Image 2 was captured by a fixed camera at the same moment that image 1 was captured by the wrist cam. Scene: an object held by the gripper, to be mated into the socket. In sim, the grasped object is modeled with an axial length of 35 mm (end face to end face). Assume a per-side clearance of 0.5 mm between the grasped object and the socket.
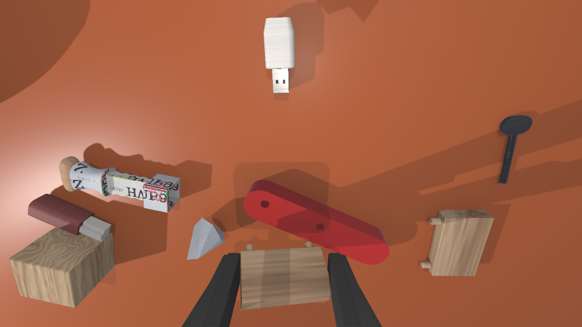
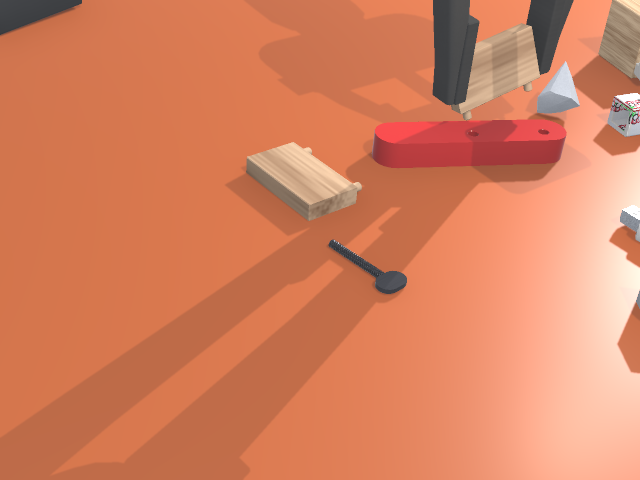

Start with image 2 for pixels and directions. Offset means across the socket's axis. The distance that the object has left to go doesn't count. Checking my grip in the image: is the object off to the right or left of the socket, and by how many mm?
Left, 7.9 mm

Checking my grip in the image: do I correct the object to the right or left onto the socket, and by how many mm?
Right, 7.9 mm

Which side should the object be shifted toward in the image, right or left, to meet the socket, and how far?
Right, 7.9 mm

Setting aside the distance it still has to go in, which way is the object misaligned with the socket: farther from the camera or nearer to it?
Farther

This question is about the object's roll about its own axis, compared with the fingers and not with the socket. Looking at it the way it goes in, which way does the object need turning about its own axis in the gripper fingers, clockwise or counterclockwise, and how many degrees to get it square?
11° counterclockwise

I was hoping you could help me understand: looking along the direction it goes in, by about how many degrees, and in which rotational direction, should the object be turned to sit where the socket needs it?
15° clockwise

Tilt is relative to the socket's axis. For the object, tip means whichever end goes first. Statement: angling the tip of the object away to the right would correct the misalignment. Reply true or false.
false
